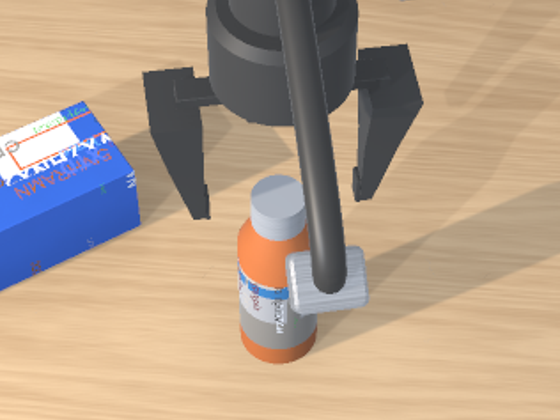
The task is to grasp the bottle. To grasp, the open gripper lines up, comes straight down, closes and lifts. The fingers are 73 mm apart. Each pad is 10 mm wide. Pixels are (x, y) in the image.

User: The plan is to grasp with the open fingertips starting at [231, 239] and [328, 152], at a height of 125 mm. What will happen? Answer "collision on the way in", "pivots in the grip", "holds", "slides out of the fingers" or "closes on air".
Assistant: closes on air
